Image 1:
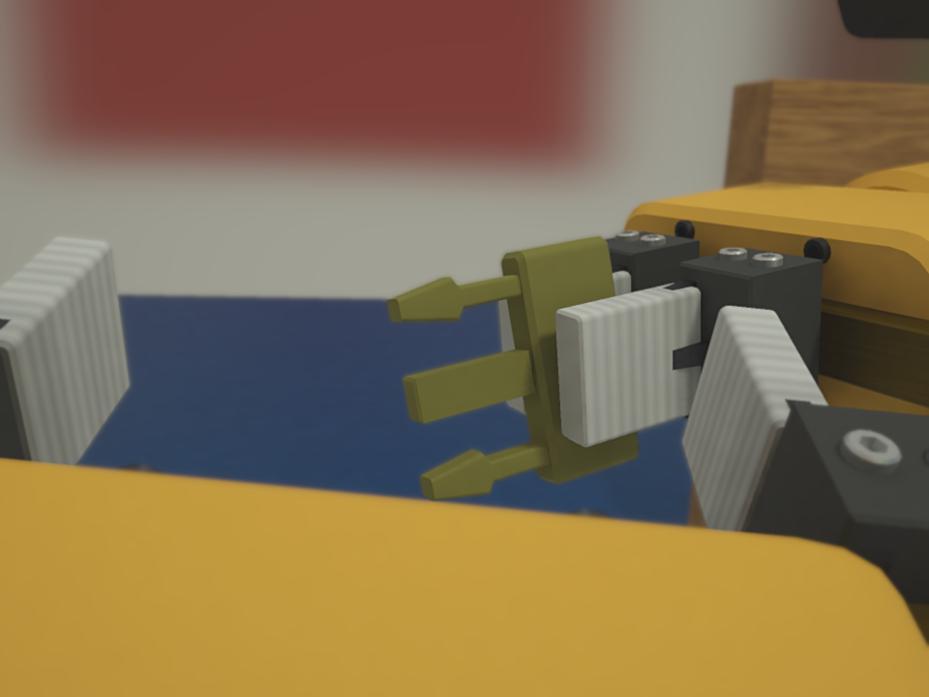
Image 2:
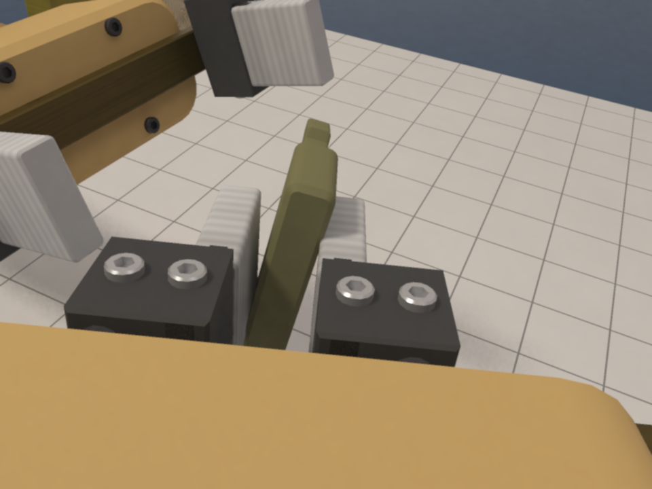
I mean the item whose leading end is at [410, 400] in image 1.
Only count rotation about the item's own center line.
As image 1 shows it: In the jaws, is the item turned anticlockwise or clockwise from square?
anticlockwise
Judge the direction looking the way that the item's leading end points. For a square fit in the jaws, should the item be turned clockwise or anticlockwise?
anticlockwise
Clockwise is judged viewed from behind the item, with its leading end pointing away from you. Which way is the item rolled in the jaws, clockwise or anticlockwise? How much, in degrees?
clockwise, 11°
